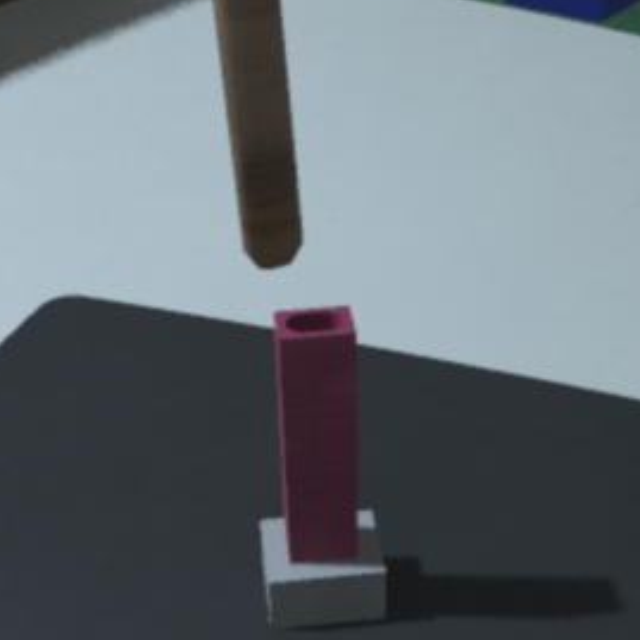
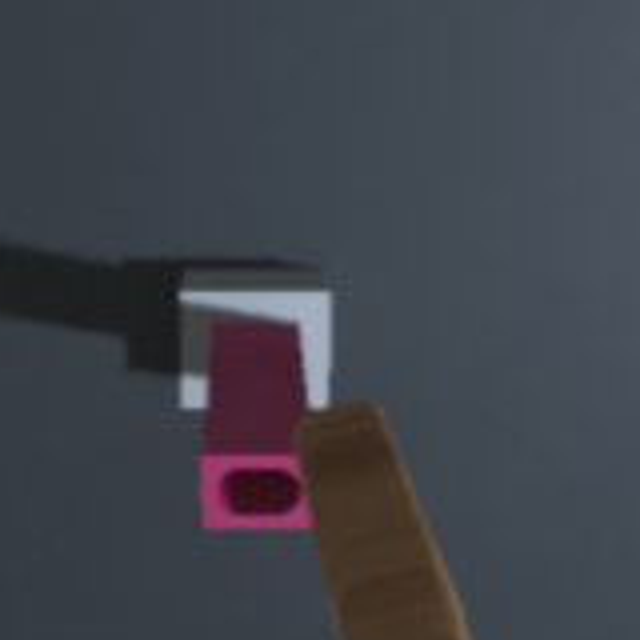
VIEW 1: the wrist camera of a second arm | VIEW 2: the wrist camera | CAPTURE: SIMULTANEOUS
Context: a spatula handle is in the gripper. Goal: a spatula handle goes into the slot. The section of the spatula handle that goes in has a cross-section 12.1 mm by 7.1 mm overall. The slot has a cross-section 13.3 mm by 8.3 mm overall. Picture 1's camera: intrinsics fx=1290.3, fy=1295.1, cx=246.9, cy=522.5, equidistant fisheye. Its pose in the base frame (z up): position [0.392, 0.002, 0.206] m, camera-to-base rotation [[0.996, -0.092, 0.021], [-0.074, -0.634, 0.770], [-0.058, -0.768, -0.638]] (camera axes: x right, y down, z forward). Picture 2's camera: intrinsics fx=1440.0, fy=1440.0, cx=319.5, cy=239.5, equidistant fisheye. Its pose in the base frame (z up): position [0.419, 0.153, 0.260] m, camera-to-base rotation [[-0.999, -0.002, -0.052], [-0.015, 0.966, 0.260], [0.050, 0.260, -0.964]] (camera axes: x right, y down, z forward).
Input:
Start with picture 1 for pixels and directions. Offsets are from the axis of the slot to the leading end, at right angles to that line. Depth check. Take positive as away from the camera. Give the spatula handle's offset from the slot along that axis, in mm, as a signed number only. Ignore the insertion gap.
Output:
-24.4
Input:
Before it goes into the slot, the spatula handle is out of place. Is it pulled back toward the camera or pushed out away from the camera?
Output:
Pulled back
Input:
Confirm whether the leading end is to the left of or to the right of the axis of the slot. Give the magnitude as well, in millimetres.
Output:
Left, 7.7 mm
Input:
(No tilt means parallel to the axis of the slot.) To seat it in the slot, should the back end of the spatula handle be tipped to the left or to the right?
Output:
right
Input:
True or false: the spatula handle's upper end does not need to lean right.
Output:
false
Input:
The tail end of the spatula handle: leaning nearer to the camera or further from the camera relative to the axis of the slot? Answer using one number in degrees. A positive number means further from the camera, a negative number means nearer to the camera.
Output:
-2
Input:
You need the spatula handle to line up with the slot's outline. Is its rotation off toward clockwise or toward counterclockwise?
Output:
It's off toward counterclockwise.
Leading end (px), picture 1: [275, 262]
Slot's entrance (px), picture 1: [314, 321]
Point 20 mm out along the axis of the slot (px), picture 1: [311, 242]
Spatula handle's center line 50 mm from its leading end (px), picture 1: [248, 21]
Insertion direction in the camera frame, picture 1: [0.06, 0.77, 0.64]
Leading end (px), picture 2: [335, 419]
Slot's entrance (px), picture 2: [258, 492]
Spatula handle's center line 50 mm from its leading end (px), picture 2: [391, 598]
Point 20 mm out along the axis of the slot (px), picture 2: [260, 552]
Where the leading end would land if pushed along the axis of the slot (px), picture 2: [324, 347]
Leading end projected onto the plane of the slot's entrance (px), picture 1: [281, 383]
